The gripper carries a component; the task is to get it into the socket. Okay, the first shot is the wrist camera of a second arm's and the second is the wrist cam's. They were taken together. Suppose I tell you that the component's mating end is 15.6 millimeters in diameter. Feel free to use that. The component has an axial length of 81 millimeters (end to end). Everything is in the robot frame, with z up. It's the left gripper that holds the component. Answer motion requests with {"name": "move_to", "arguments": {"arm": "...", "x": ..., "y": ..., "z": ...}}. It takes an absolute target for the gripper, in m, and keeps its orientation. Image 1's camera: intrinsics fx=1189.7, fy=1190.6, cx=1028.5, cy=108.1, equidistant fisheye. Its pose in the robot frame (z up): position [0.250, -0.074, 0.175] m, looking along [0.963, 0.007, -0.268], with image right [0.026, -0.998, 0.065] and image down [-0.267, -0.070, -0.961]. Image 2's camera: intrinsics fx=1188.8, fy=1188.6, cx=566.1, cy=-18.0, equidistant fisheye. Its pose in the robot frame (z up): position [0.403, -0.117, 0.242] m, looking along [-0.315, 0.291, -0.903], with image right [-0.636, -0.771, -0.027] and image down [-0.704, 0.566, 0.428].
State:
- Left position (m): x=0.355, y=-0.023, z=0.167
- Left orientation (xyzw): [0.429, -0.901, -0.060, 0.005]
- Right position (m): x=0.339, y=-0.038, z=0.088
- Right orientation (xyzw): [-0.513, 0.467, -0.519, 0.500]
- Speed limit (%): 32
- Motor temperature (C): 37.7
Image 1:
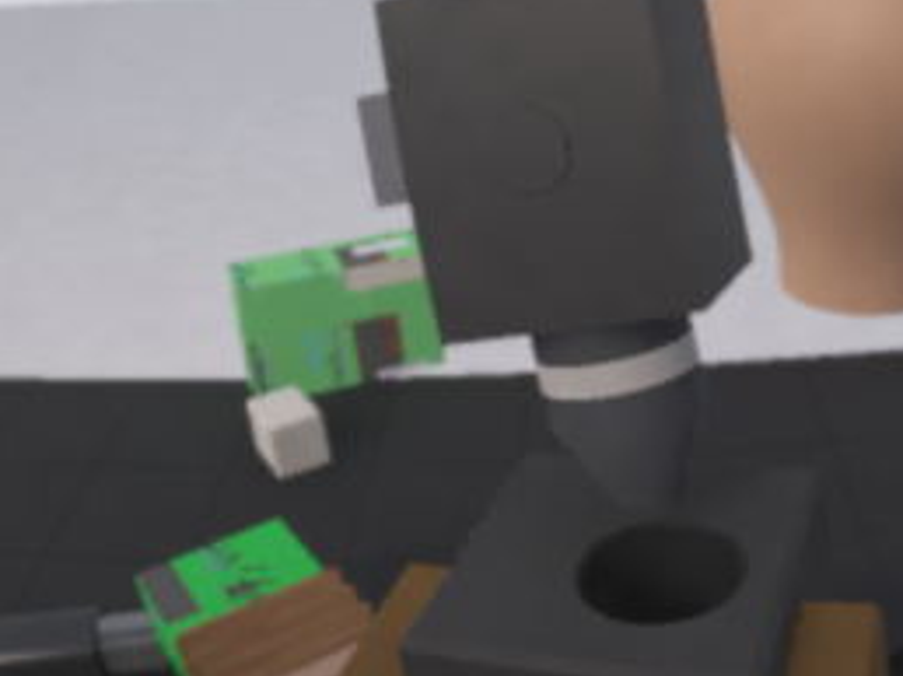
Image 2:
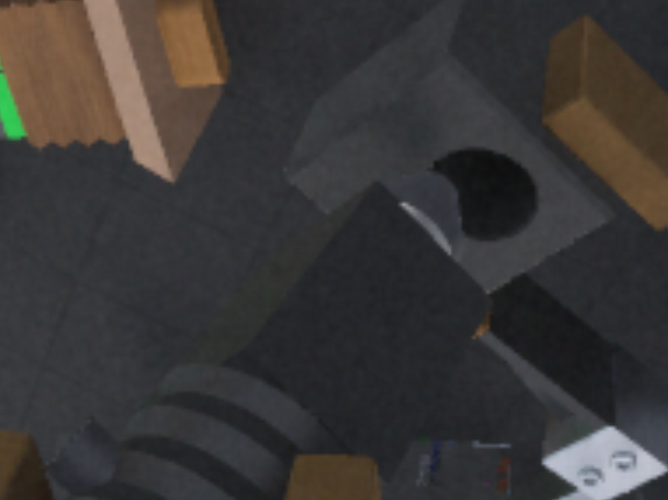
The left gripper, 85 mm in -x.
{"name": "move_to", "arguments": {"arm": "left", "x": 0.270, "y": -0.023, "z": 0.167}}
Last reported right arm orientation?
[-0.513, 0.467, -0.519, 0.500]
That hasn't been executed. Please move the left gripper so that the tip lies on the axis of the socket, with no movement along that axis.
{"name": "move_to", "arguments": {"arm": "left", "x": 0.349, "y": -0.025, "z": 0.167}}
